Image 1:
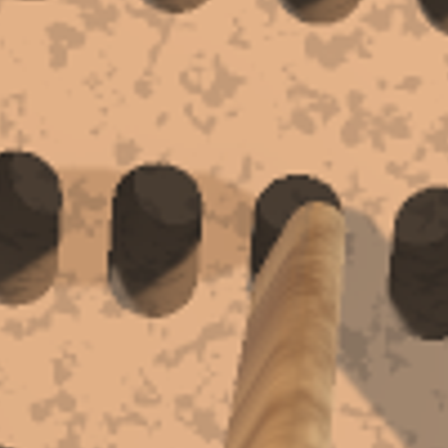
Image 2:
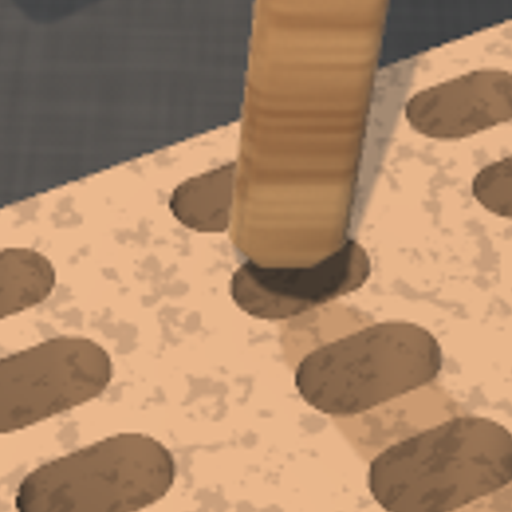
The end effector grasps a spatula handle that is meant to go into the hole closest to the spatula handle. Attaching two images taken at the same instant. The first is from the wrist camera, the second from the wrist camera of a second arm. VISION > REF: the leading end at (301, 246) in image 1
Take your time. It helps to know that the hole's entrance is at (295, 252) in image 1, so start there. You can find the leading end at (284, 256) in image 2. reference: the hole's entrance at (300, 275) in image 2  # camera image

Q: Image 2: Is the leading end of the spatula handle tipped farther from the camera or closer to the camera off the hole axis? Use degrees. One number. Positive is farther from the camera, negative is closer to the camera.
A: 0
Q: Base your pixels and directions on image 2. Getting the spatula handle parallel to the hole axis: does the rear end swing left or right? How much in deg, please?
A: 4° left
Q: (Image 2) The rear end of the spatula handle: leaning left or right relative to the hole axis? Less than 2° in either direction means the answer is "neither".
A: Right
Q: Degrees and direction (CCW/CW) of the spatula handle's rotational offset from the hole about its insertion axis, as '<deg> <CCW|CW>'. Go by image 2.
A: 24 CW
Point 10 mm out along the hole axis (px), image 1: (293, 281)
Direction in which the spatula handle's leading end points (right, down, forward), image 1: [0.04, -0.27, 0.96]
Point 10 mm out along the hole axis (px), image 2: (304, 219)
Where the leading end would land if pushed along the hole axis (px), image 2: (283, 279)
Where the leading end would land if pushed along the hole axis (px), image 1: (301, 234)
